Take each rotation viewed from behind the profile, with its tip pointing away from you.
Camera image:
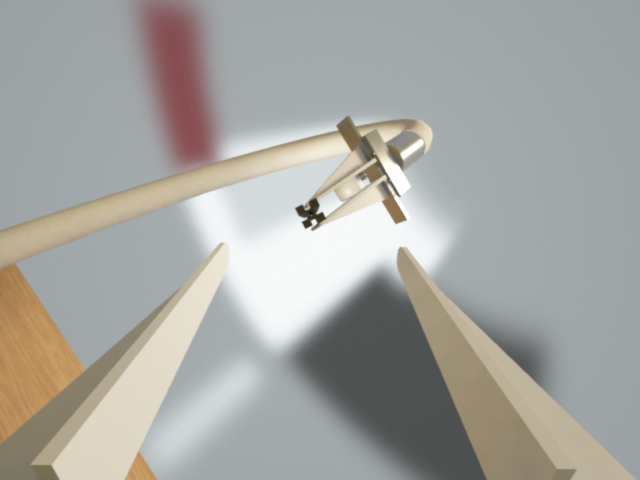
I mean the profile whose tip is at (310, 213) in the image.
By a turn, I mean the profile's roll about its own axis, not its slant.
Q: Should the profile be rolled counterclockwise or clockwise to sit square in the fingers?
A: clockwise

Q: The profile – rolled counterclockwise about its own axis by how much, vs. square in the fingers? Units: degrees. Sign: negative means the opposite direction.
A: +7
